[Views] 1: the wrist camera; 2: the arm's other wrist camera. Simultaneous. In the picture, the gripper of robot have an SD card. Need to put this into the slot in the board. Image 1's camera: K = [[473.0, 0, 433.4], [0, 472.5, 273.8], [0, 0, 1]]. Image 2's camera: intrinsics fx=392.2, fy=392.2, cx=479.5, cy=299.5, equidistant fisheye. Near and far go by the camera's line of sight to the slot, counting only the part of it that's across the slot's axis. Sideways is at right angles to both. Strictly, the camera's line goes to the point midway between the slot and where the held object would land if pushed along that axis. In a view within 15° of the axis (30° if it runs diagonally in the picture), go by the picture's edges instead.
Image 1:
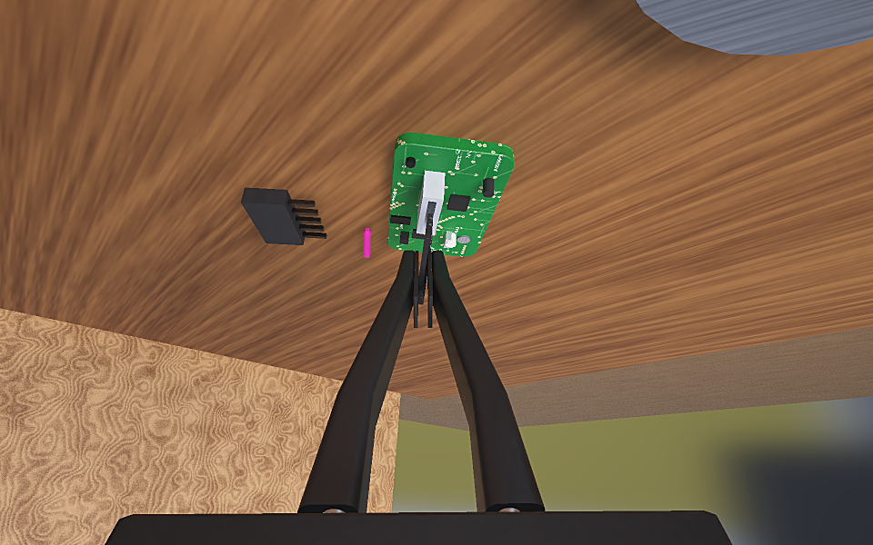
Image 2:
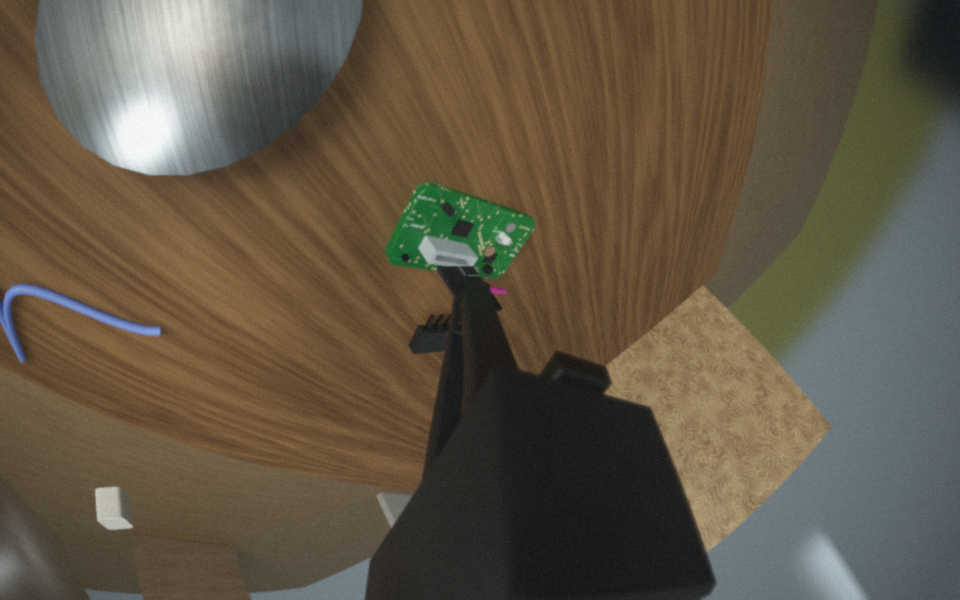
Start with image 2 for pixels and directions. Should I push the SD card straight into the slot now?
No. Swing the SD card's rear end 5.1° nearer to the camera, pivoting on its leading end. Turn it 5.9° clockwise, as seen from its rear end. Move the SD card 1.9 mm to the right and 3.7 mm further from the camera. Then guide it straight in.

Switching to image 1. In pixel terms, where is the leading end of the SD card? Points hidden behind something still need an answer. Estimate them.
[430, 226]

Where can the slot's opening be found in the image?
[429, 217]

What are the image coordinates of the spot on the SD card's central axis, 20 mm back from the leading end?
[424, 268]

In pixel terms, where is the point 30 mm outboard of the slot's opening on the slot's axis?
[425, 277]

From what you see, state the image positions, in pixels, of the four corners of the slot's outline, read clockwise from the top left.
[428, 201], [436, 202], [429, 231], [422, 231]

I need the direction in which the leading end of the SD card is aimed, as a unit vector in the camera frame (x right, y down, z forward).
[0.12, -0.92, 0.37]

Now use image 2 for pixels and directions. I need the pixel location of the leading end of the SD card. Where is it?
[454, 267]

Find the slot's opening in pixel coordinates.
[454, 260]

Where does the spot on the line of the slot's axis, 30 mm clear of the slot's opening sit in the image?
[480, 296]

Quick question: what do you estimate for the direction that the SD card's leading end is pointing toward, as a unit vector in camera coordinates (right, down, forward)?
[-0.50, -0.72, 0.49]

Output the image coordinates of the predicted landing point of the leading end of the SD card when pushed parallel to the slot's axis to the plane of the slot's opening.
[448, 258]

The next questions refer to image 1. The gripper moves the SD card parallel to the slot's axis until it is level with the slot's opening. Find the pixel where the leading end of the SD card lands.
[431, 212]
